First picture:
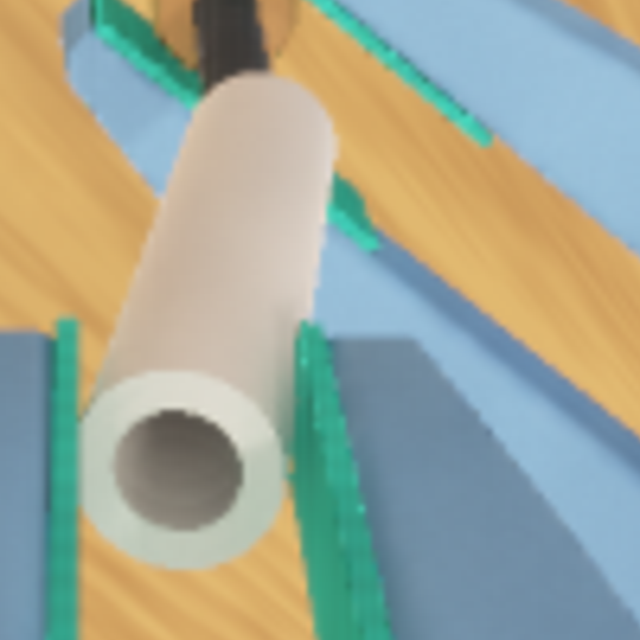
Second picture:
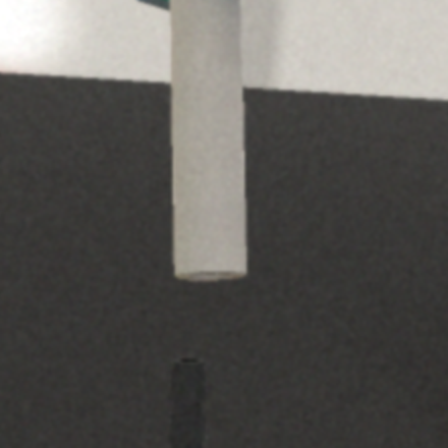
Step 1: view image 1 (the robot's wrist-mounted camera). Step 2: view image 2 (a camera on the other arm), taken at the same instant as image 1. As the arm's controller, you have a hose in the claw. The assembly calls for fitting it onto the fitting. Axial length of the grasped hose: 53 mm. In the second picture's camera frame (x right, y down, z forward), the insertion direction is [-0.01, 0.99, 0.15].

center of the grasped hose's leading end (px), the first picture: [261, 143]
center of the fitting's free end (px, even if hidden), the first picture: [244, 126]
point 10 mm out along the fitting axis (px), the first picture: [253, 181]
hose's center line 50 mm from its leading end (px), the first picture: [184, 444]
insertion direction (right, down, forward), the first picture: [0.01, -0.33, 0.94]
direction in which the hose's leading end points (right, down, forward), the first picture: [0.16, -0.22, 0.96]
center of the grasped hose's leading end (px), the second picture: [210, 276]
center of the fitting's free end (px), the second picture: [188, 360]
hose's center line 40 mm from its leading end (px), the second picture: [205, 16]
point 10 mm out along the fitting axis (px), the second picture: [189, 294]
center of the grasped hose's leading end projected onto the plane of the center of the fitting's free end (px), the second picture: [208, 357]
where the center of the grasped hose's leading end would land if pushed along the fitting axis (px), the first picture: [249, 77]
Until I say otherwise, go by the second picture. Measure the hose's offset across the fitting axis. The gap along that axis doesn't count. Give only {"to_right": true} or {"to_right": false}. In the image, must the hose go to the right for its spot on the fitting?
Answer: {"to_right": false}
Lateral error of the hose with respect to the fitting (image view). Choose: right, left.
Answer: Right
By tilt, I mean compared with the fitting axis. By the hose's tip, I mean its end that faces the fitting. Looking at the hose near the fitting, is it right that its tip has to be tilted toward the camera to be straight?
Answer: No
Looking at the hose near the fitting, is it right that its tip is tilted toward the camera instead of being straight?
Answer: Yes
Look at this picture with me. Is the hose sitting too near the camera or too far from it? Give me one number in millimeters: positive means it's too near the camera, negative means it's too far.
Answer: -2.9 mm
